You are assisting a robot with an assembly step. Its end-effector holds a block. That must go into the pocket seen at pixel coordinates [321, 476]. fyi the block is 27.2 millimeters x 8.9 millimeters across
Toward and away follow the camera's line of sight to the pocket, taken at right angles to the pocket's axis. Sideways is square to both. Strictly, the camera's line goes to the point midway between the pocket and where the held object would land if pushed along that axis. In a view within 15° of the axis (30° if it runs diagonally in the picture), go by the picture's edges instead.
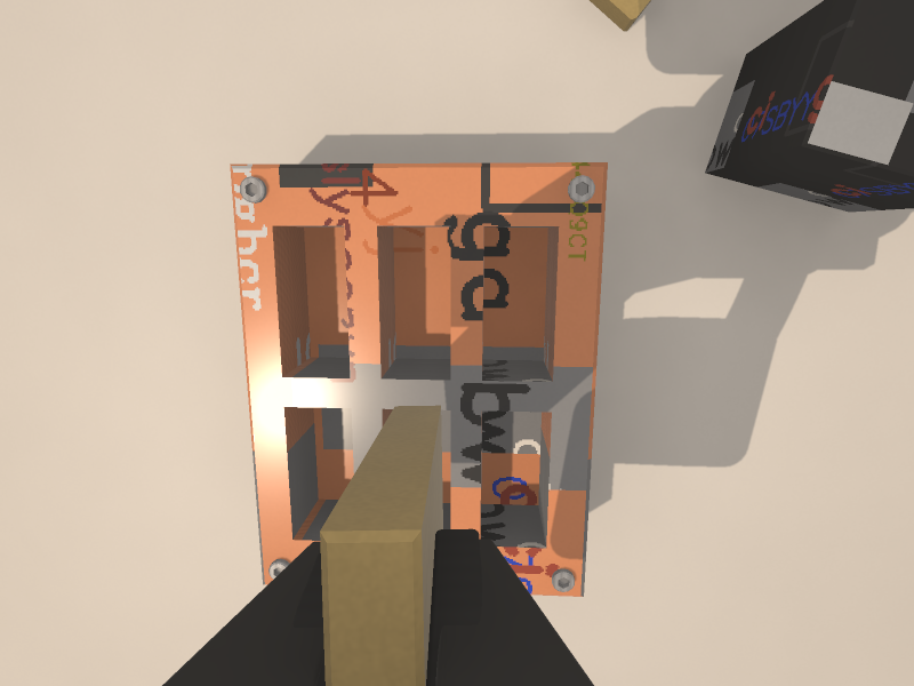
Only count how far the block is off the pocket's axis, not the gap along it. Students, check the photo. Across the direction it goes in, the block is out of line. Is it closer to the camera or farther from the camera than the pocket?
Closer
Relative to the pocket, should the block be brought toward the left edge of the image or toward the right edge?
It should be brought toward the left edge.
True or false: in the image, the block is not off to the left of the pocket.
True
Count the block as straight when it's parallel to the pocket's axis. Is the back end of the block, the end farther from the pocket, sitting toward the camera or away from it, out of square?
Toward the camera
